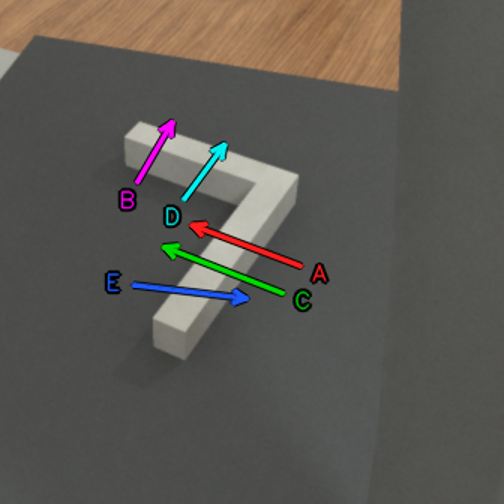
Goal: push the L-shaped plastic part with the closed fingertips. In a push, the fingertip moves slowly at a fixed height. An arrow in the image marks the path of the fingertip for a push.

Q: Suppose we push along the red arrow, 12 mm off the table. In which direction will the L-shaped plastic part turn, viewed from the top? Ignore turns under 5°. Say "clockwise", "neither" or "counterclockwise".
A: clockwise

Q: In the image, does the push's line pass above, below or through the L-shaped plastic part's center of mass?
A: Below it

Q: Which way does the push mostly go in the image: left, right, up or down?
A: left

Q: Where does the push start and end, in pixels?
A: From (300, 266) to (192, 225)
